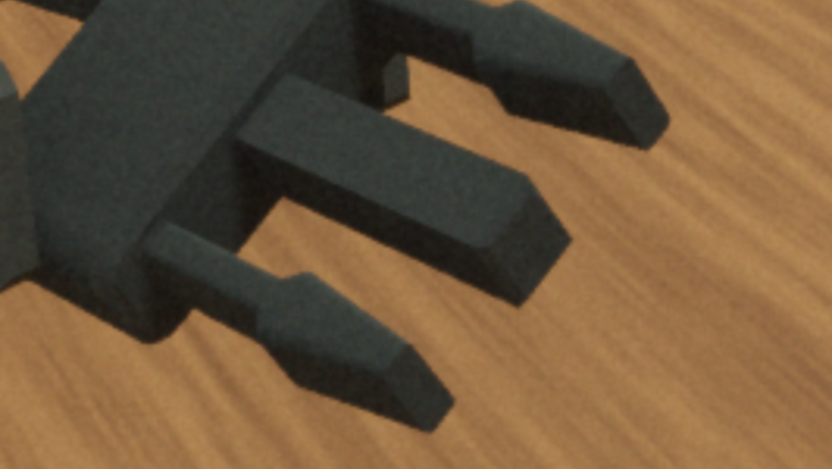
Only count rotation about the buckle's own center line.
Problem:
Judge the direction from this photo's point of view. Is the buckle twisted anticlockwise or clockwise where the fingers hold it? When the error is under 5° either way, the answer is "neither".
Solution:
anticlockwise
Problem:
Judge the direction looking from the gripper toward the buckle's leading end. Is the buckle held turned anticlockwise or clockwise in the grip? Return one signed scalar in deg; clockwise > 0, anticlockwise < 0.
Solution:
31
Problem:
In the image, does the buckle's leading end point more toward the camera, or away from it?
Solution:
toward
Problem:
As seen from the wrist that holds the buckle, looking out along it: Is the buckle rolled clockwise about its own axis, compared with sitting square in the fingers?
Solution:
yes
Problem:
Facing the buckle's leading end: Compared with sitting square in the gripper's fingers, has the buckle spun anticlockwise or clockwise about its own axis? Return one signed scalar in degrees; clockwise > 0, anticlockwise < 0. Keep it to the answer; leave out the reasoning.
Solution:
-31
